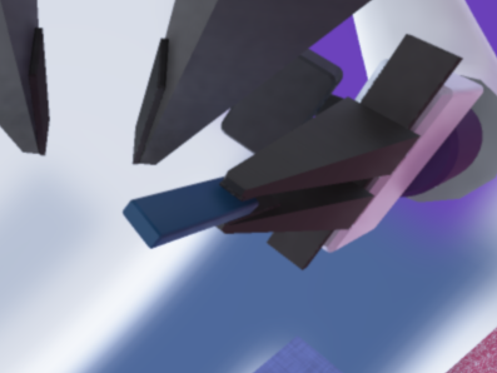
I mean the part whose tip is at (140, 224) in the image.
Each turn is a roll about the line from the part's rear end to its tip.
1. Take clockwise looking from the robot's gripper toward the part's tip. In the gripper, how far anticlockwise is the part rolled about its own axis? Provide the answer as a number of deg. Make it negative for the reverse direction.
12
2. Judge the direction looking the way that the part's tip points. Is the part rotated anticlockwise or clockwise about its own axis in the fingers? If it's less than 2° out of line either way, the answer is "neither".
Anticlockwise
